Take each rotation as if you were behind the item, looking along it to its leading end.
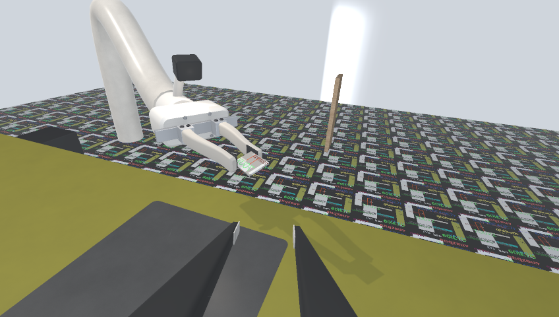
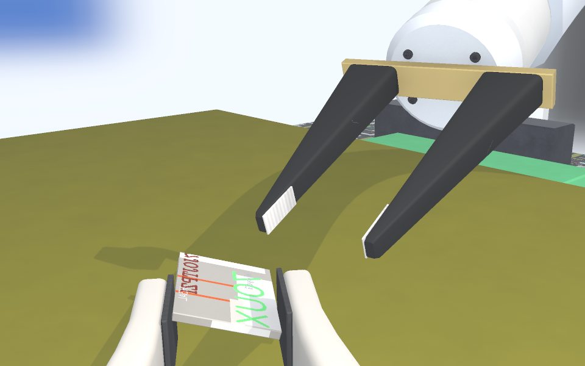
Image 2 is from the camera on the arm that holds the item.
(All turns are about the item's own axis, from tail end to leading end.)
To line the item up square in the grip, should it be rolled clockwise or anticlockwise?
anticlockwise
